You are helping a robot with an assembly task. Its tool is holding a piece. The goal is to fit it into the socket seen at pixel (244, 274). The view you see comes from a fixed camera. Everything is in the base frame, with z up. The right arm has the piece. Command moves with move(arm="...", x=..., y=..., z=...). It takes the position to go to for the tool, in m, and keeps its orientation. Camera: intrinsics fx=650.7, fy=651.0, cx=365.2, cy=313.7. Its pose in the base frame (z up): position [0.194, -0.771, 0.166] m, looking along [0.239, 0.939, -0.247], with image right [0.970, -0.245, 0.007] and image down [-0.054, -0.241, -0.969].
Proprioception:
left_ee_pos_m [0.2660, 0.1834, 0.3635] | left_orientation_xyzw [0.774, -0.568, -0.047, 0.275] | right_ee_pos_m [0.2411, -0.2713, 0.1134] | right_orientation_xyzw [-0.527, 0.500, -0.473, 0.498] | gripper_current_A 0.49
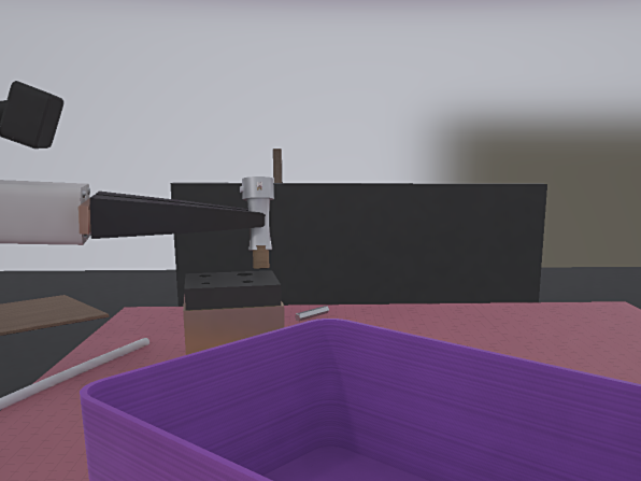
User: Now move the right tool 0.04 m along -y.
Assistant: move(arm="right", x=0.2411, y=-0.3113, z=0.1134)
